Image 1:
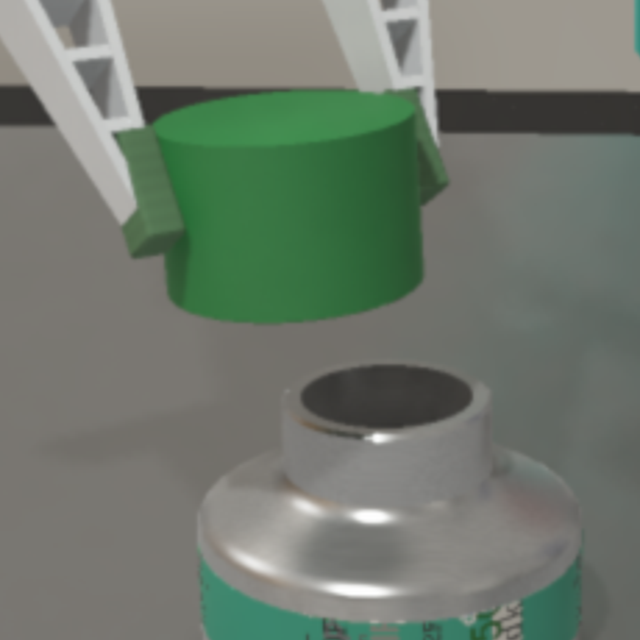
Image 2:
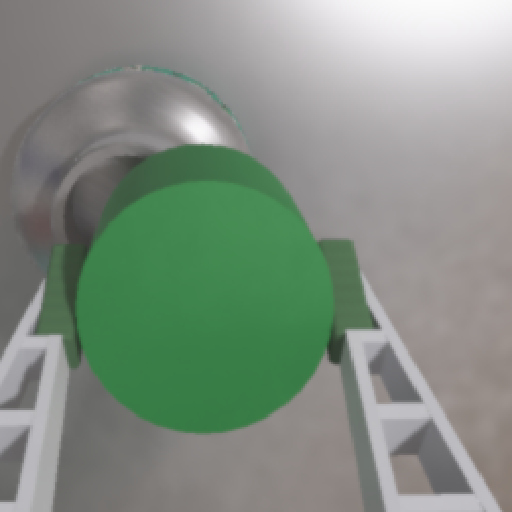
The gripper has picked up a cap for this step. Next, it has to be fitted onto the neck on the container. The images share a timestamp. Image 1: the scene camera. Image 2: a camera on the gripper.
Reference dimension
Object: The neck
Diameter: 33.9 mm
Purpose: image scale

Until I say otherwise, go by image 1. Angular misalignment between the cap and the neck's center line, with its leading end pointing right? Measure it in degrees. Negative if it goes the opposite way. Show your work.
Leading end at (295, 282)
20 mm back along its center line: (286, 155)
If it were straight, that would be at (291, 155)
The difference has a component of 5.8 px left
At about 6.69 px/mm, that's 5.8 / 6.69 = 0.9 mm
Its back end leans asin(0.9 / 20) = 3° that way, so its leading end points right
Answer: 3
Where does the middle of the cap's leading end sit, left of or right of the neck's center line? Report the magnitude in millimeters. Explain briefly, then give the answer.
Leading end at (295, 282), neck at (386, 395)
Gap along the axis ≈ 22.1 mm
Pushed straight on, it lands at (300, 418)
Its miss has a component of 87.0 px left
Scale that way ≈ 6.34 px/mm
Offset = 87.0 / 6.34 = 13.7 mm
Answer: left, 13.7 mm
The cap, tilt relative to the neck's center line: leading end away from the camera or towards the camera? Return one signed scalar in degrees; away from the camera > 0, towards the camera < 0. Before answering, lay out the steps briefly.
If it were straight, the cap would be seen about 72° from end-on
It's seen about 73° from end-on
Its back end leans 73 - 72 = 1° away from the camera, so its leading end points towards the camera
Answer: -1
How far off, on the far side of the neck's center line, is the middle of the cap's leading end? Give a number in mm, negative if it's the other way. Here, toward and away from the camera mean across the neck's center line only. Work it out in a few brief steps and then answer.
Image 1: leading end at (295, 282), neck at (386, 395)
Image 2: leading end at (200, 245), neck at (125, 218)
Let g be the gap along the axis, d the offset away from image 1's camera, and s the offset to the right in image 1
s ≈ -13.7 mm
In image 1 it looks 17.1 mm out along the axis: 0.93 g + 0.37 d + 0.01 s = 17.1
In image 2 it looks 0.1 mm out along the axis: 0.3 g + 0.94 d - 0.15 s = 0.1
Solving: g = 22.2 mm, d = -9.2 mm
Answer: -9.2
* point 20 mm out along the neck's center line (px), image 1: (384, 276)
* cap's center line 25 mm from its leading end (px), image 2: (205, 305)
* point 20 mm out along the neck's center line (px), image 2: (114, 248)
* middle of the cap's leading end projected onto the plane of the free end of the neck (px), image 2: (199, 212)
